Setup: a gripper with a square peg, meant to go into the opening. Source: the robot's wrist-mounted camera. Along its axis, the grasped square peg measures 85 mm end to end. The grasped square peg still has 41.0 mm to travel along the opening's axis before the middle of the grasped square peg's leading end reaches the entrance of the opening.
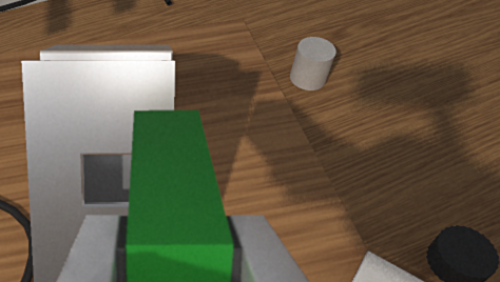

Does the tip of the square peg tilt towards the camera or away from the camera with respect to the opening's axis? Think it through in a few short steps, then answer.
If it were straight, the square peg would be seen about 14° from end-on
It's seen about 24° from end-on
Its back end leans 24 - 14 = 10° away from the camera, so its tip points towards the camera
Answer: towards
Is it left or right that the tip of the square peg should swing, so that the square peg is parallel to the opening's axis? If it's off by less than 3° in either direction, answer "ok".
ok
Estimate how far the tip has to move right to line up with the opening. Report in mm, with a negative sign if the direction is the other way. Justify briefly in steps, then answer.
Tip at (165, 139), opening at (109, 180)
Gap along the axis ≈ 41.0 mm
Pushed straight in, it lands at (163, 117)
Its miss has a component of 47.6 px right
Scale that way ≈ 2.18 px/mm
Offset = 47.6 / 2.18 = 21.8 mm
Answer: -21.8
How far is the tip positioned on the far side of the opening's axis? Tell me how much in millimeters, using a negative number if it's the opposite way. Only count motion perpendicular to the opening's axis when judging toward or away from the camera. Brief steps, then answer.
Tip at (165, 139), opening at (109, 180)
Gap along the axis ≈ 41.0 mm
Pushed straight in, it lands at (163, 117)
Its miss has a component of 67.4 px towards the camera
Scale that way ≈ 2.1 px/mm
Offset = 67.4 / 2.1 = 32.1 mm
Answer: -32.1
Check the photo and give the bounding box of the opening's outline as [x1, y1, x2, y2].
[82, 155, 135, 204]
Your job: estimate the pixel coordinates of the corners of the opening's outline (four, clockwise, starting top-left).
(82, 155), (134, 155), (135, 204), (83, 204)
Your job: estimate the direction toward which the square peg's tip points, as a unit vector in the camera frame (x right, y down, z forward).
[-0.01, -0.39, 0.92]
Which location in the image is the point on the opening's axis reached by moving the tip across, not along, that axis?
(101, 213)
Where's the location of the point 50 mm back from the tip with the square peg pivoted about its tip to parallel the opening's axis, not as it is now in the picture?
(170, 181)
